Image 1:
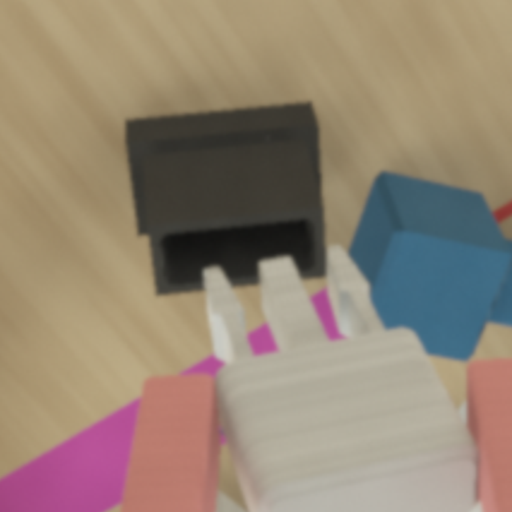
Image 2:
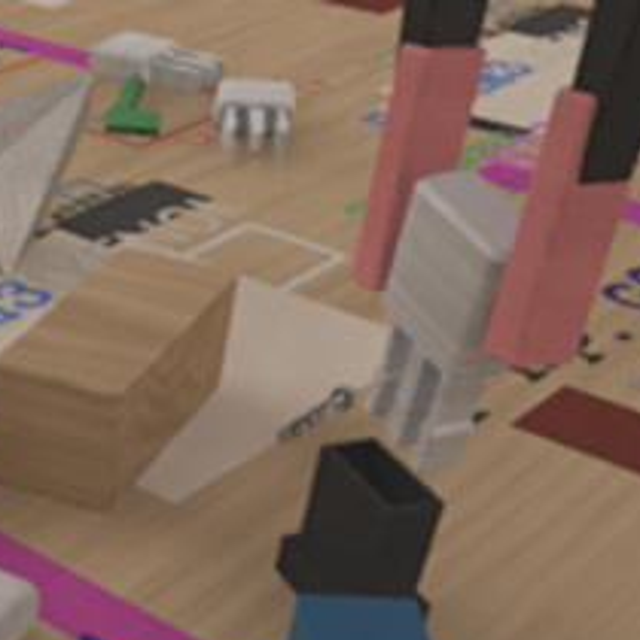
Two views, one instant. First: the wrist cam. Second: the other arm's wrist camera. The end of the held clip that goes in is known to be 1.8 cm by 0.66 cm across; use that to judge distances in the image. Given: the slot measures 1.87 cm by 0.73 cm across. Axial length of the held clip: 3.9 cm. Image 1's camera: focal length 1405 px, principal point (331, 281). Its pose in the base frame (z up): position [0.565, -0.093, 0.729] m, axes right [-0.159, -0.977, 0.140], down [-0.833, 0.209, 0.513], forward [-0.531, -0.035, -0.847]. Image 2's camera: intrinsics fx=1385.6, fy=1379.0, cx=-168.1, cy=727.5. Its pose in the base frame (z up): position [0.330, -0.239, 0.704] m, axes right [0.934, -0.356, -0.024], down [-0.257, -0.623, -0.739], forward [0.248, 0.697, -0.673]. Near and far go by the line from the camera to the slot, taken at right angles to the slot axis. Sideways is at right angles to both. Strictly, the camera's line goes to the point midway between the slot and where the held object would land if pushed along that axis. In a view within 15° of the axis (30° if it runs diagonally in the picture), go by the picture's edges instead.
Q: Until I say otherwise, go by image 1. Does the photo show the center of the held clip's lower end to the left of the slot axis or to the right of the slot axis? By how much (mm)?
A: right, 3.5 mm
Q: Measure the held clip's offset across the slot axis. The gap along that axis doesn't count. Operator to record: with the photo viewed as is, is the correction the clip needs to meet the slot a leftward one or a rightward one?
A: Leftward
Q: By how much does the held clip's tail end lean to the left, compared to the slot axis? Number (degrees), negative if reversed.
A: -7
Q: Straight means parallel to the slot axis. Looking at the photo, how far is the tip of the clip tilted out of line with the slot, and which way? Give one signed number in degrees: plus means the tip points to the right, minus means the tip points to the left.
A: -7°
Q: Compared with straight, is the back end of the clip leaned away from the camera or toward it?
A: Away from the camera
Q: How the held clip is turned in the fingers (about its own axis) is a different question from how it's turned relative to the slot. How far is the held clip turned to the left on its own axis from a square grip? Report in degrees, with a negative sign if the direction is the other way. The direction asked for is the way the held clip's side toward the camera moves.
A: -1
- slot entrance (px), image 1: (239, 252)
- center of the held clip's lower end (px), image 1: (274, 280)
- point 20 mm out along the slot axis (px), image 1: (254, 343)
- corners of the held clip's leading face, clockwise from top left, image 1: (204, 269), (341, 244), (342, 291), (208, 316)
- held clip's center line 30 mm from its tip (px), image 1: (347, 447)
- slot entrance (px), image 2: (381, 473)
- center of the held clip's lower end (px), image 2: (408, 438)
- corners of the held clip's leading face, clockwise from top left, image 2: (363, 412), (402, 403), (455, 466), (415, 475)
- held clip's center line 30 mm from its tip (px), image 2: (465, 268)
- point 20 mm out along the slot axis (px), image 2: (413, 360)
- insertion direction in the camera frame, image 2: [0.02, 0.74, 0.67]
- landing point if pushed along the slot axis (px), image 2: (395, 483)
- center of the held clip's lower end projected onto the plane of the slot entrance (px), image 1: (267, 245)
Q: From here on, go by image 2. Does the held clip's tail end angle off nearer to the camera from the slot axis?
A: yes
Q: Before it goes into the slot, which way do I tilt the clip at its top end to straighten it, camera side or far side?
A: Far side
